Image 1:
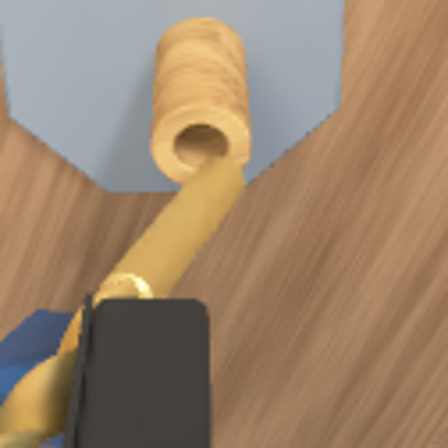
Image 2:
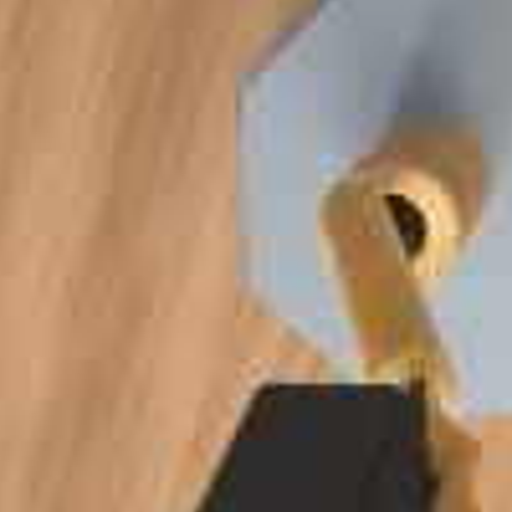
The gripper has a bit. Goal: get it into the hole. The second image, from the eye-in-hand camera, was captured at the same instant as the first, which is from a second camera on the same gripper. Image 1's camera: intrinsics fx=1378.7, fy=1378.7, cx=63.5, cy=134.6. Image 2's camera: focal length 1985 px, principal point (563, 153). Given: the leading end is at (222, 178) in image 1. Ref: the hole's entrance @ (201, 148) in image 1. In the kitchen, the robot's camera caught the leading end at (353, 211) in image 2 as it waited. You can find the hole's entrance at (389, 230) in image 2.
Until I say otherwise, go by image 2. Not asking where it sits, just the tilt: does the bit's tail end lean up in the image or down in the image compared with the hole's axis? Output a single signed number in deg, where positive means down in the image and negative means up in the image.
10.5

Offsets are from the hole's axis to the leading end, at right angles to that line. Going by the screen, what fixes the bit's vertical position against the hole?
Bring it lower

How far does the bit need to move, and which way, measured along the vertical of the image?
2.5 mm toward the bottom
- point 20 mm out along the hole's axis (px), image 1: (202, 236)
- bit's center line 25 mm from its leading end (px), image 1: (161, 255)
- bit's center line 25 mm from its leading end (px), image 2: (391, 322)
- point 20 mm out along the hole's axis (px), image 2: (349, 278)
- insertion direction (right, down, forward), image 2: [0.09, -0.17, 0.98]
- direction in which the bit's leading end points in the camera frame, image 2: [-0.23, -0.34, 0.91]
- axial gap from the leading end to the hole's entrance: 3.4 mm
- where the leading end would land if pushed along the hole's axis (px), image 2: (359, 204)
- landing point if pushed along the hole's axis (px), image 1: (221, 164)

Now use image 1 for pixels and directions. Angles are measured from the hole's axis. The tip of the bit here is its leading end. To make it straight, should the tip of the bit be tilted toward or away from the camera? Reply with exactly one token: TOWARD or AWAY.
TOWARD

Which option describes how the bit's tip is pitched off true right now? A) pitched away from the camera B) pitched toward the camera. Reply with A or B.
A
